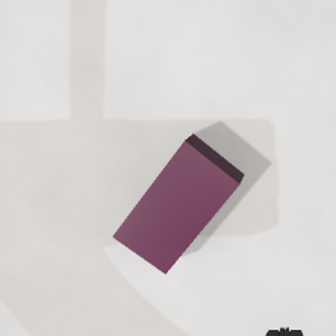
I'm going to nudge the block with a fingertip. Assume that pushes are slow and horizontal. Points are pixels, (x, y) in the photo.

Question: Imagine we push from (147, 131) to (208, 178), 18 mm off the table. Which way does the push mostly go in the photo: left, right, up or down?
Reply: right

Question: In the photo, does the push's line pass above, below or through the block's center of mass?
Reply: Above it

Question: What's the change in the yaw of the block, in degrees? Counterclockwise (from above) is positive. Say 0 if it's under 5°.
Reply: -33
